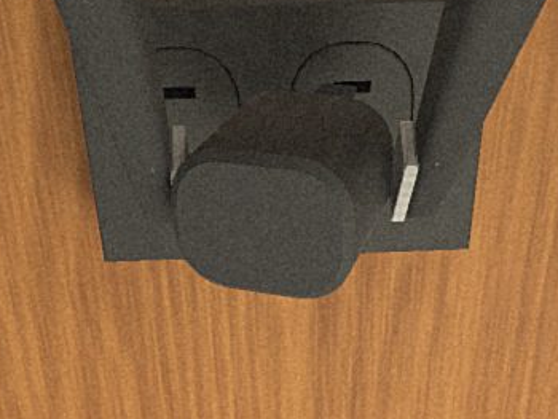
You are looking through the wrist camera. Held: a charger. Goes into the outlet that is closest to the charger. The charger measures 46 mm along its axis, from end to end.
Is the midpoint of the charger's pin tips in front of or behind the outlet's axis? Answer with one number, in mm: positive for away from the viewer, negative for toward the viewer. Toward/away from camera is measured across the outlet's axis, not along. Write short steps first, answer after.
Leading end at (338, 123), outlet at (351, 121)
Gap along the axis ≈ 4.6 mm
Pushed straight in, it lands at (336, 114)
Its miss has a component of 10.9 px toward the viewer
Scale that way ≈ 5.21 px/mm
Offset = 10.9 / 5.21 = 2.1 mm
Answer: -2.1
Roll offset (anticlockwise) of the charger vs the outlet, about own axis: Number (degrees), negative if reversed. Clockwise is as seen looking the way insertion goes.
-1
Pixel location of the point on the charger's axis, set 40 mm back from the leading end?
(271, 213)
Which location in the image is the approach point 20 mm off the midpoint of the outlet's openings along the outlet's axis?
(362, 160)
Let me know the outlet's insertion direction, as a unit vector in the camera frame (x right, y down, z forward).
[-0.03, -0.59, 0.80]
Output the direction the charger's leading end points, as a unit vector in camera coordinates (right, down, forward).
[0.30, -0.58, 0.76]
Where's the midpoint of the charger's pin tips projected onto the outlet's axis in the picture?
(353, 129)
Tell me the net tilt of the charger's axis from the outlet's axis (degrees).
19°
